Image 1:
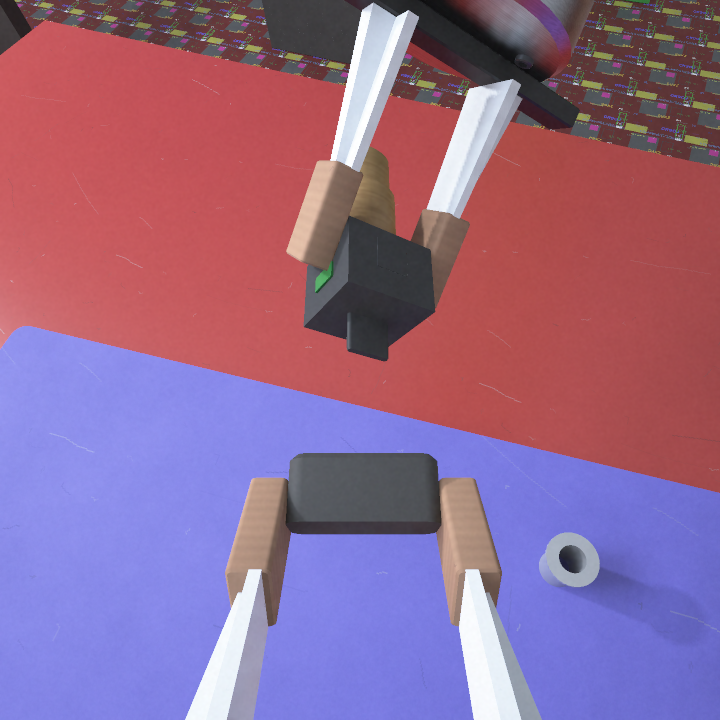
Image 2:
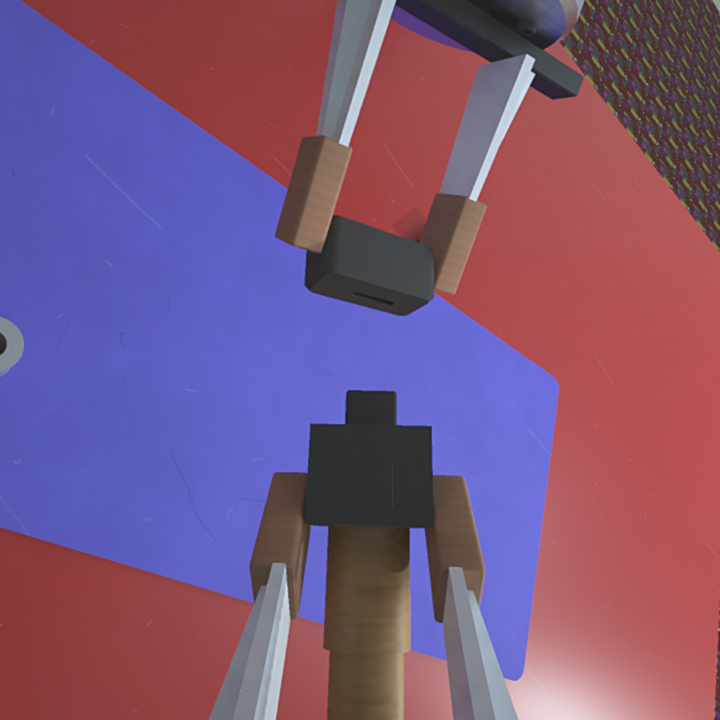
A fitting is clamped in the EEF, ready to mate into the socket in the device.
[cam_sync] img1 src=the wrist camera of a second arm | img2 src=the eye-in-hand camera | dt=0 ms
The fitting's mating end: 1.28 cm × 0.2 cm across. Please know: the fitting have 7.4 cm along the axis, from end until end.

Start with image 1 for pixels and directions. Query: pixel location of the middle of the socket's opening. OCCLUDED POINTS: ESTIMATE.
(357, 462)

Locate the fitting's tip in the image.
(367, 355)

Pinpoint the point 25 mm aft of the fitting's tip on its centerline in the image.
(367, 278)

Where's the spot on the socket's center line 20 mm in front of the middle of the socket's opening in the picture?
(357, 389)

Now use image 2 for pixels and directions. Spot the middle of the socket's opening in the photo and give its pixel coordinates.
(373, 299)

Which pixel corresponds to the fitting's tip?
(371, 391)

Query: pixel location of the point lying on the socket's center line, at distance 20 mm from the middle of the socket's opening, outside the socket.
(372, 367)

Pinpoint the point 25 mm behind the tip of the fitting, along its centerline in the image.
(369, 493)

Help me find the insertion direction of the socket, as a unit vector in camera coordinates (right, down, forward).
[0.02, -0.95, 0.32]

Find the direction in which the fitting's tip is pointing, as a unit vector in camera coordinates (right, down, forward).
[0.02, -0.95, 0.32]

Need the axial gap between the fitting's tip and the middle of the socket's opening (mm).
28.1

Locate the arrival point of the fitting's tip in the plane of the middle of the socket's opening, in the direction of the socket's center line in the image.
(373, 290)

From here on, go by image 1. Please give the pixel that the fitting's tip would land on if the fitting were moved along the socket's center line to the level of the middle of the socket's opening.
(368, 457)

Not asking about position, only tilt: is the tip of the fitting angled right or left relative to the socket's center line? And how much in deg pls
0°

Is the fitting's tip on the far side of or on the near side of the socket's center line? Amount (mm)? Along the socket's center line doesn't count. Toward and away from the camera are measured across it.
4.4 mm to the near side

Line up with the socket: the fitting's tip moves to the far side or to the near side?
far side

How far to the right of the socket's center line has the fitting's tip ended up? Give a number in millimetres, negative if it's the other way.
2.7

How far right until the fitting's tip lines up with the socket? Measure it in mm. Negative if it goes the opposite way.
-2.7

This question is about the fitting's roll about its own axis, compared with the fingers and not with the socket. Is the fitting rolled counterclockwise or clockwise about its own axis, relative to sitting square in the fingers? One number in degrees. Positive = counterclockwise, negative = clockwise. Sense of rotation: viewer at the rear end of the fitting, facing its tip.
0

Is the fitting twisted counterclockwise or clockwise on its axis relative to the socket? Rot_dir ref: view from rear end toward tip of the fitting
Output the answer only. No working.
counterclockwise

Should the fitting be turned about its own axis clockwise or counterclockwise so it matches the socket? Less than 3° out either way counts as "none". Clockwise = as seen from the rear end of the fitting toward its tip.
clockwise

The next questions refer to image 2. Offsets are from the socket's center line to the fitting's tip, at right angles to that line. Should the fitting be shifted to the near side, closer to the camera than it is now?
No

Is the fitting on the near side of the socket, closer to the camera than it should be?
Yes
